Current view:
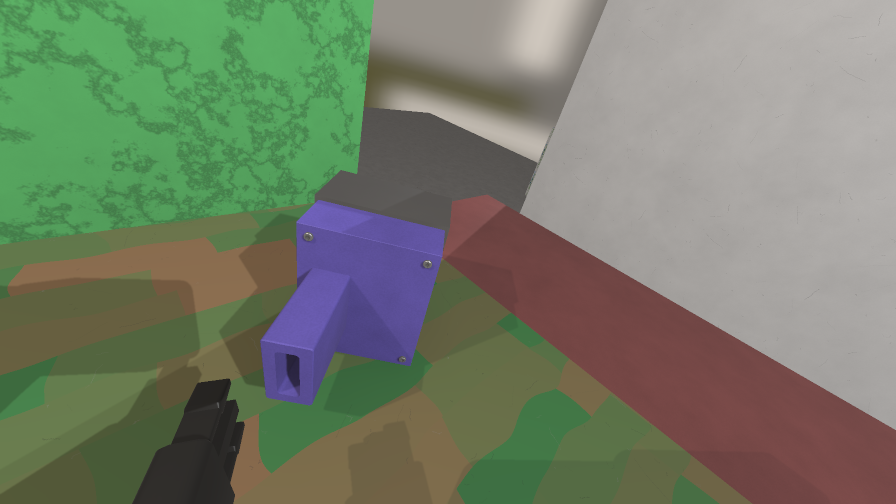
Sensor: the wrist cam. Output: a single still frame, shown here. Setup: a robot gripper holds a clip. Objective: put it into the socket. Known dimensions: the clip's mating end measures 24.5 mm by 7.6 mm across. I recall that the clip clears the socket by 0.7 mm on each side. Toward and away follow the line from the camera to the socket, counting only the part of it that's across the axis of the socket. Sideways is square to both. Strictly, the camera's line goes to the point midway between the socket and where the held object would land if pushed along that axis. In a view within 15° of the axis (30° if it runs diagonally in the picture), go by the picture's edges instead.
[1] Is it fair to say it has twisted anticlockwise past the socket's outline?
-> Yes
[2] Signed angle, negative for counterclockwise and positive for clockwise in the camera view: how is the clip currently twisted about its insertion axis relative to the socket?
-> -7°
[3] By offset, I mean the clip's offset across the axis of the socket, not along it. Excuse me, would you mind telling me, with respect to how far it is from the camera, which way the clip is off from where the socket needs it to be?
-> Too near the camera
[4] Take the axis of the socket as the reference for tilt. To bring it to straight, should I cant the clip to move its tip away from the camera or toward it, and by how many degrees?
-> Tip toward the camera, 11°
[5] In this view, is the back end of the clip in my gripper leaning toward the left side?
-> No
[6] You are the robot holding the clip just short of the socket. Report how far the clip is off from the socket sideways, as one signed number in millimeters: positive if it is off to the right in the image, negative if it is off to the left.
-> -12.6 mm
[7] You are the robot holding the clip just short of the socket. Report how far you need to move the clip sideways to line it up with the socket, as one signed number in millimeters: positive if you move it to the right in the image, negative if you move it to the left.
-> +12.6 mm
